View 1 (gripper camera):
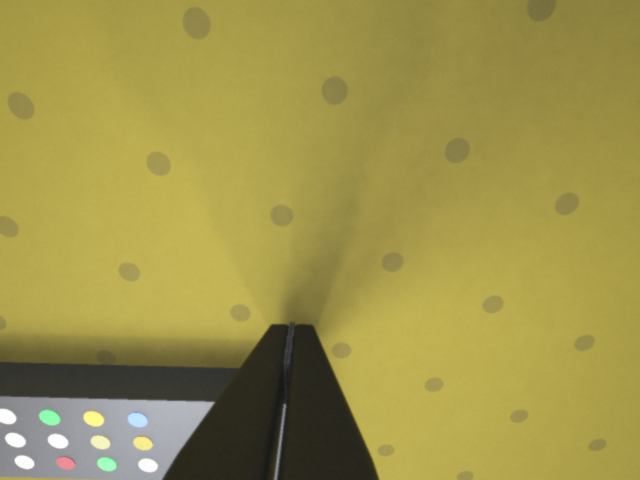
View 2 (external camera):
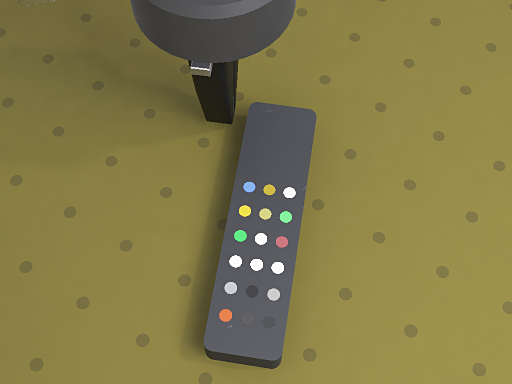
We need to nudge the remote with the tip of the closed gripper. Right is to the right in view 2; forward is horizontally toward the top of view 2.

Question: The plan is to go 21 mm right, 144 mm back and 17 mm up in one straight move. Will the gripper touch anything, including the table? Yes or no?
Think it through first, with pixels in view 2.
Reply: Path of the gripper's tip: (221, 113) to (254, 323)
Height above the table: 5 mm to 23 mm
After 31 mm, a finger hits the remote at (238, 159).
Answer: Yes
